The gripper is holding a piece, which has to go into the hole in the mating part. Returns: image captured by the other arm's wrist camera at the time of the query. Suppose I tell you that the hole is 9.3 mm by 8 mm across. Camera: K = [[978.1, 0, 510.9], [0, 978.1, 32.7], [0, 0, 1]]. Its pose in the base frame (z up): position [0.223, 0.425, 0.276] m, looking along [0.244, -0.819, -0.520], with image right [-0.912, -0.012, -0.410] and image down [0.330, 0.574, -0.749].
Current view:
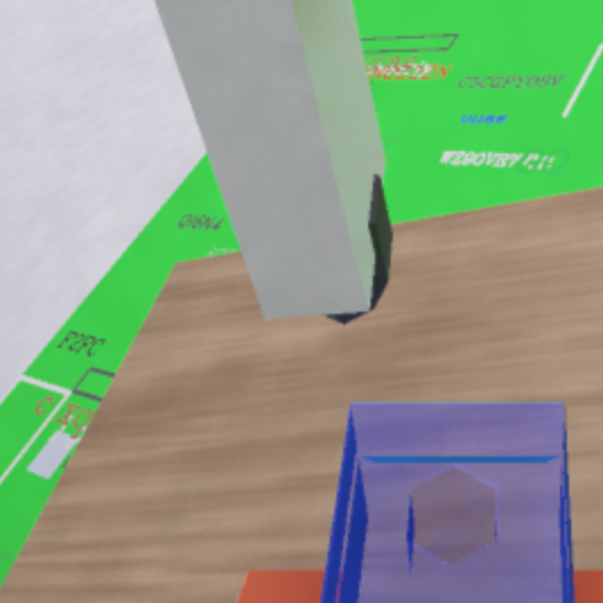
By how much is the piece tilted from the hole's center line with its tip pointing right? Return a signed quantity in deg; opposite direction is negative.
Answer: 5

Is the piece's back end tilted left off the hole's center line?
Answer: Yes

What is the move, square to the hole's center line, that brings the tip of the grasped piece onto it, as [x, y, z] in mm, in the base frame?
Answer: [-6.1, -0.4, -2.7]

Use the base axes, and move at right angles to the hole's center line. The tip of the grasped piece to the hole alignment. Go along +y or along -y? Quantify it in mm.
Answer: 0.4 mm -y

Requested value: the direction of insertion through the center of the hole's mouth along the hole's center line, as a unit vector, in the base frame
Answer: [0.41, 0.00, -0.91]

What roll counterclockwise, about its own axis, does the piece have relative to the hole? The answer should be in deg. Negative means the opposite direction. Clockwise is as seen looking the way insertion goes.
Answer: 2

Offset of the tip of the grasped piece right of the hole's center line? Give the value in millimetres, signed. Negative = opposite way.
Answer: -6.6

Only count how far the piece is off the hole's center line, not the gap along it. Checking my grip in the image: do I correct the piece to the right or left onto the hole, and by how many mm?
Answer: Right, 6.6 mm

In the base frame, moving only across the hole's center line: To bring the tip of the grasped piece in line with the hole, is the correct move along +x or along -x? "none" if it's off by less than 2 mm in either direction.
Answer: -x
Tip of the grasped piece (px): [347, 298]
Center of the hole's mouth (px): [451, 512]
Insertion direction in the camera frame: [0.00, 0.82, 0.57]
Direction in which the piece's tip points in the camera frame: [0.08, 0.81, 0.58]
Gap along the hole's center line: 30.1 mm
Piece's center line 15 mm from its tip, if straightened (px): [325, 146]
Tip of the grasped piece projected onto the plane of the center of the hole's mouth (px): [379, 515]
